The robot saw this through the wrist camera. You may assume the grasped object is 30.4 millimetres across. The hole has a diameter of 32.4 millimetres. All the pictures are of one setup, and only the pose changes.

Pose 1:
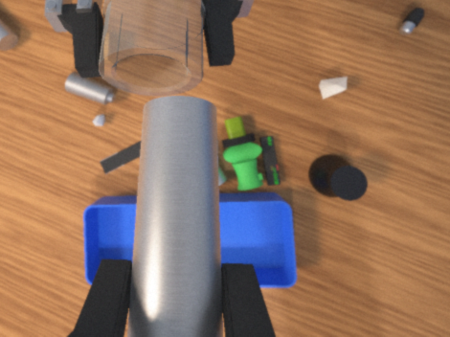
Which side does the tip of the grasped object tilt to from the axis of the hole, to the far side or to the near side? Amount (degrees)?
0 deg

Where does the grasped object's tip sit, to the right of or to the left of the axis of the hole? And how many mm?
right, 12.9 mm

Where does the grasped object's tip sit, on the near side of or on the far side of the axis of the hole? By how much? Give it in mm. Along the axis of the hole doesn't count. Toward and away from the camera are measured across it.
near side, 3.2 mm

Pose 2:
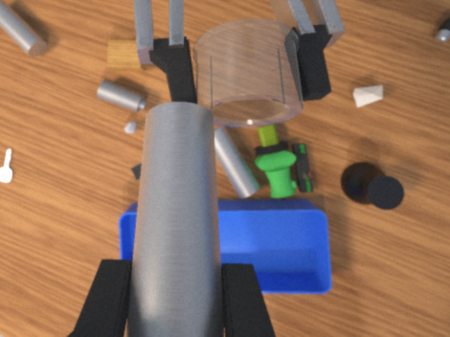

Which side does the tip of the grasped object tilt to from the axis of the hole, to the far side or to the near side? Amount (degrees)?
far side, 11 deg

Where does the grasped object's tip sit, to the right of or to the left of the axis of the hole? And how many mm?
left, 30.3 mm

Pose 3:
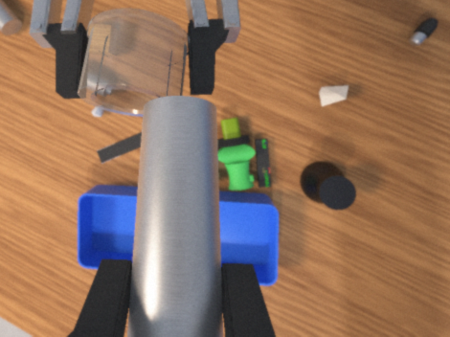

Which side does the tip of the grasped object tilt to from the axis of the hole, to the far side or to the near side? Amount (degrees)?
far side, 5 deg

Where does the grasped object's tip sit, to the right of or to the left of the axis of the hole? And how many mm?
right, 21.6 mm

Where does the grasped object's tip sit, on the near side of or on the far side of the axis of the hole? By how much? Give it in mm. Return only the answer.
near side, 11.5 mm

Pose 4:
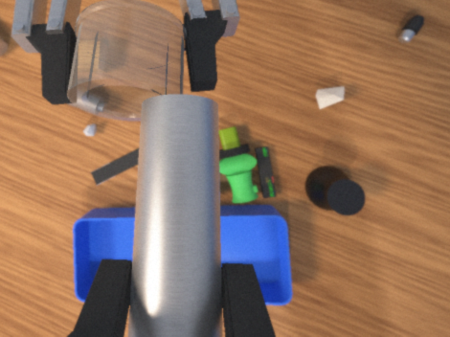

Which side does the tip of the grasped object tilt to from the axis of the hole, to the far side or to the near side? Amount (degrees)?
near side, 5 deg

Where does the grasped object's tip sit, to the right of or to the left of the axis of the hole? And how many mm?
right, 21.5 mm

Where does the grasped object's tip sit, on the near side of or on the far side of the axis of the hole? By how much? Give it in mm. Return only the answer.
near side, 4.9 mm

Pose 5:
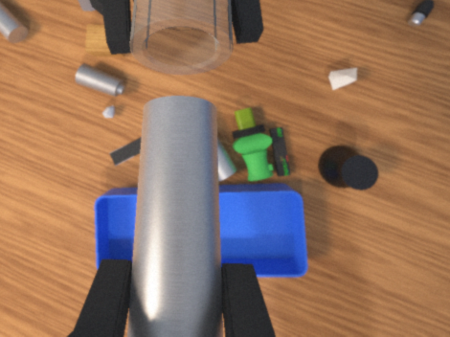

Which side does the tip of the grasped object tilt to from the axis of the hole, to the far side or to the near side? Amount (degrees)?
0 deg

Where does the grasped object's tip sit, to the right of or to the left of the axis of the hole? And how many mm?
0.0 mm

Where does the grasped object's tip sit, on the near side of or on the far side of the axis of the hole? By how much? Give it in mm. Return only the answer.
0.0 mm

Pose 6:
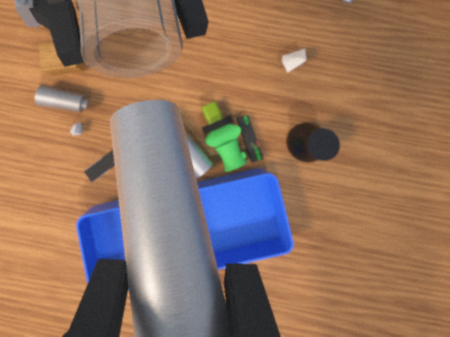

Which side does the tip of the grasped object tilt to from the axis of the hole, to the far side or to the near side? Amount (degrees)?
far side, 4 deg

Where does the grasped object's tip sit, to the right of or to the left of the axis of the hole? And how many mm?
right, 1.4 mm

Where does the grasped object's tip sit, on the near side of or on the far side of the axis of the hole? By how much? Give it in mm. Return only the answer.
far side, 3.3 mm

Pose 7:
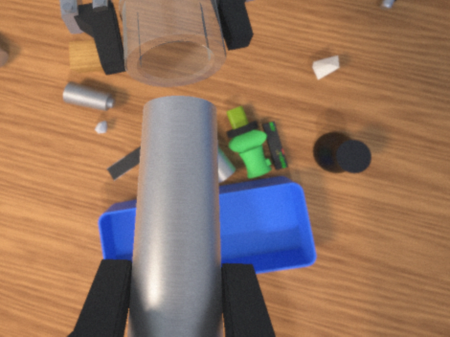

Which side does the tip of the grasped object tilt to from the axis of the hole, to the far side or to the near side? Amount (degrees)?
0 deg

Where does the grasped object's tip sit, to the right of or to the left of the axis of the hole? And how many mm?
left, 0.6 mm

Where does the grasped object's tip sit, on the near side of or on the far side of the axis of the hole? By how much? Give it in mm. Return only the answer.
near side, 2.8 mm
